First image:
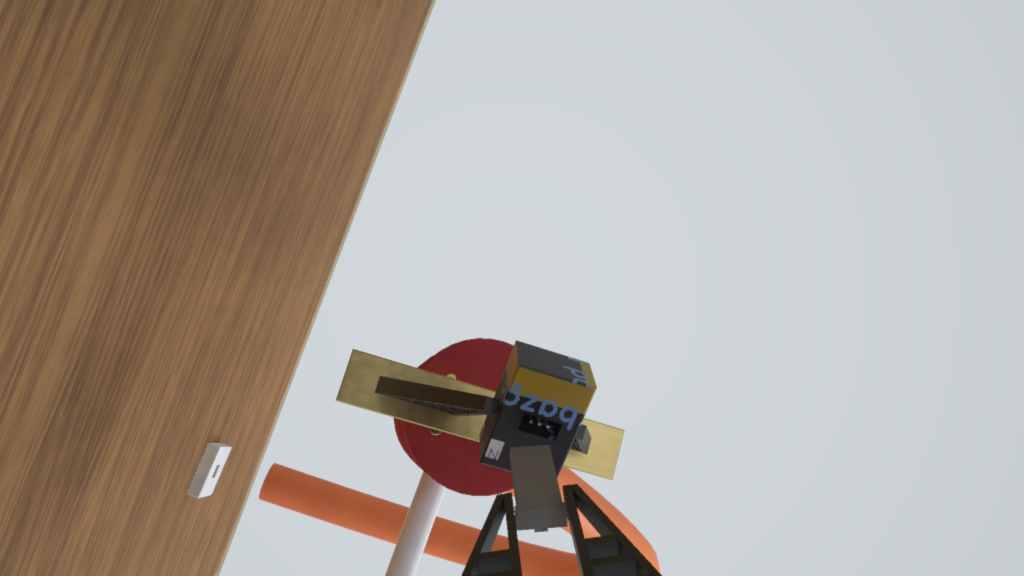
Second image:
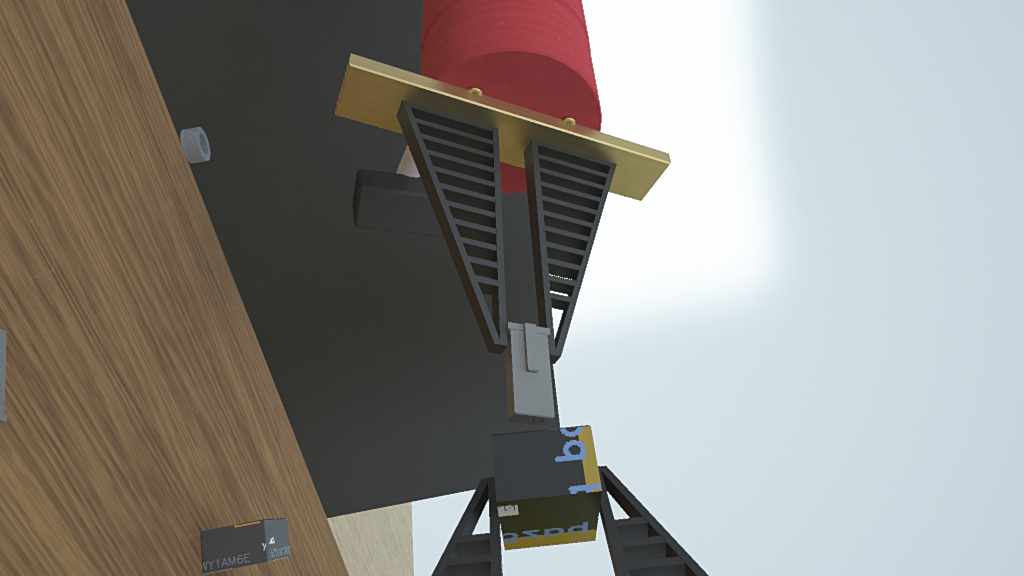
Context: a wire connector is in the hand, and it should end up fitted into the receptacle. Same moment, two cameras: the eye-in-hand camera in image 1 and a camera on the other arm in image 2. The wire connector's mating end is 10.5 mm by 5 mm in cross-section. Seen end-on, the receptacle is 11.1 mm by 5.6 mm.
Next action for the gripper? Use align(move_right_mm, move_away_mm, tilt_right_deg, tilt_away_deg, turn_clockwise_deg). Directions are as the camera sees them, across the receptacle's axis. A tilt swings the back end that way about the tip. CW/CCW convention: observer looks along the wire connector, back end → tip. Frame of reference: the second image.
align(2.1, 3.7, -3, 0, 21)
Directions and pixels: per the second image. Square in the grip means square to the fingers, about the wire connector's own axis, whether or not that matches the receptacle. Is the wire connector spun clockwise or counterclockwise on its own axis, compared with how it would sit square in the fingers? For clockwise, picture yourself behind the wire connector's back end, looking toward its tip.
clockwise
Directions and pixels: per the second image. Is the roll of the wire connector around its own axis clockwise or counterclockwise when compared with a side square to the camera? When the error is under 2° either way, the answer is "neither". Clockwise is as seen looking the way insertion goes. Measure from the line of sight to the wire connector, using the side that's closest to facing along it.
counterclockwise
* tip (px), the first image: [529, 453]
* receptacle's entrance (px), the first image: [539, 427]
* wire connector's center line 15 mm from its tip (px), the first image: [535, 487]
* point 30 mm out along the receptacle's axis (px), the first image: [548, 492]
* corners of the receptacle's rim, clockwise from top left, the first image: [524, 413], [562, 424], [555, 441], [517, 430]
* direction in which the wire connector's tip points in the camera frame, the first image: [-0.08, -0.35, 0.93]
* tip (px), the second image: [531, 420]
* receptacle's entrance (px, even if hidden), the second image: [544, 458]
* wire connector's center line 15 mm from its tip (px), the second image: [528, 368]
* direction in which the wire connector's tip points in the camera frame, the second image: [0.04, 0.79, -0.61]
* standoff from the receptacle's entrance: 8.9 mm
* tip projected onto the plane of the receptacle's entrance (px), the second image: [535, 453]
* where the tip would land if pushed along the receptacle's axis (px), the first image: [527, 435]
